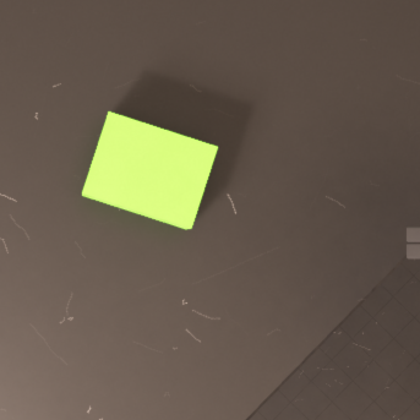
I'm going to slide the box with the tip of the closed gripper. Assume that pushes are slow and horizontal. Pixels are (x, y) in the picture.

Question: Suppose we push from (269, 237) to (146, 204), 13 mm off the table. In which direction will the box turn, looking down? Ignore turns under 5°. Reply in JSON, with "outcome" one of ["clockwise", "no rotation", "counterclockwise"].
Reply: {"outcome": "clockwise"}
